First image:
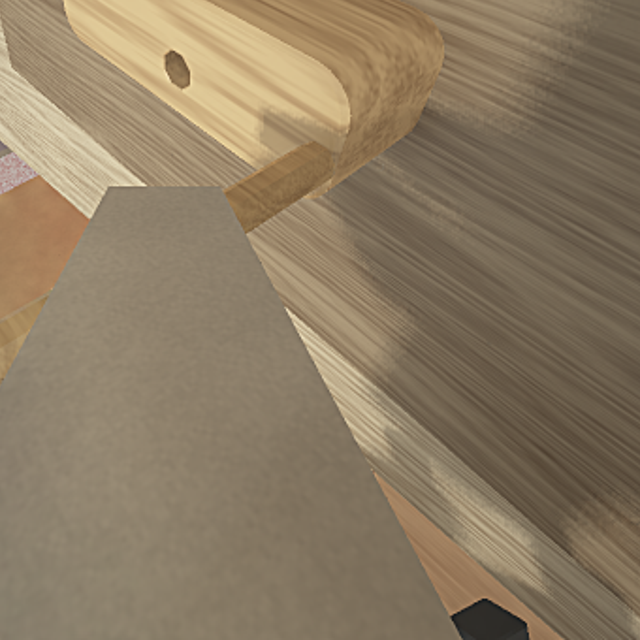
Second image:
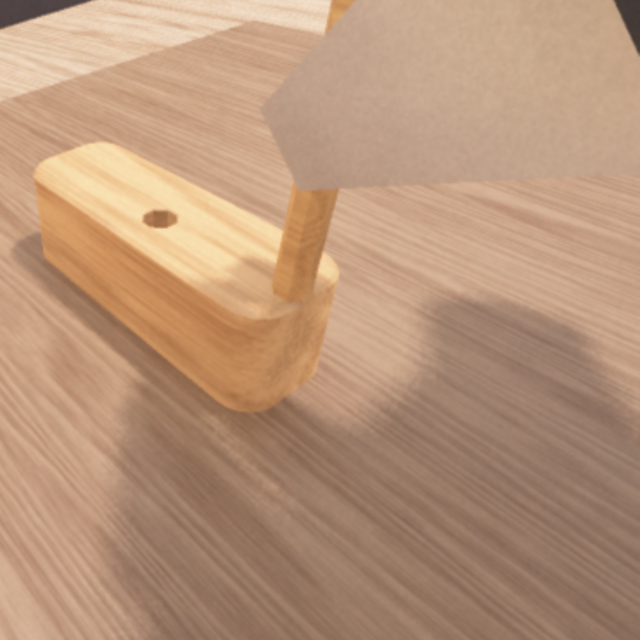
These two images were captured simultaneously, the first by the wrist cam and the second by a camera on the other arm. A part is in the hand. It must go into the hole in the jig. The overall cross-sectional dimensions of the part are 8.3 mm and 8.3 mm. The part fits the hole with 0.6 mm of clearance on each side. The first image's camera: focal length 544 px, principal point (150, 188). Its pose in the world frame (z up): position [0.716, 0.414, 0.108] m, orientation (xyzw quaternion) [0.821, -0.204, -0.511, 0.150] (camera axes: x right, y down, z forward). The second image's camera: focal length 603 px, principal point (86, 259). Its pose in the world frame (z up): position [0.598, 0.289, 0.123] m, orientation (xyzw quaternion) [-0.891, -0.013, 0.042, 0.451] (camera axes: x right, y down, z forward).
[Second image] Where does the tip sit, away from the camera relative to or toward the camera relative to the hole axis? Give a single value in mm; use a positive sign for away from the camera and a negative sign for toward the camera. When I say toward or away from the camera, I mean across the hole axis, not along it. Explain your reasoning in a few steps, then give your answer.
The second image: tip at (291, 290), hole at (159, 217)
The first image: tip at (316, 161), hole at (176, 70)
Let g be the gap along the axis, d the offset away from the second image's camera, and s the offset to the right in the second image
s ≈ 33.4 mm
In the second image it looks -16.6 mm out along the axis: 0.84 g + 0.53 d - 0.06 s = -16.6
In the first image it looks 28.1 mm across the axis (down is positive): -1.0 d + 0.01 s = 28.1
Solving: g = 0.1 mm, d = -27.8 mm
So: -27.8

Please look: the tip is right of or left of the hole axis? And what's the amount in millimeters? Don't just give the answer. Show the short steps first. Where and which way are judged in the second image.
Tip at (291, 290), hole at (159, 217)
Gap along the axis ≈ 0.4 mm
Pushed straight in, it lands at (290, 292)
Its miss has a component of 135.5 px right
Scale that way ≈ 4.05 px/mm
Offset = 135.5 / 4.05 = 33.5 mm
So: 33.5 mm right

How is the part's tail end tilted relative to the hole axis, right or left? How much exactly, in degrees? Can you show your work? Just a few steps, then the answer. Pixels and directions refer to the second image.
Tip at (291, 290)
20 mm back along its center line: (309, 214)
If it were straight, that would be at (304, 216)
The difference has a component of 5.0 px right
At about 5.04 px/mm, that's 5.0 / 5.04 = 1.0 mm
Its tail end leans asin(1.0 / 20) = 3° that way, so its tip points left
So: 3° right
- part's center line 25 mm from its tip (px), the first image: (228, 215)
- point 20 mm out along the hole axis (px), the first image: (110, 101)
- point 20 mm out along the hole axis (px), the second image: (160, 151)
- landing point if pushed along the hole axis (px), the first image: (317, 160)
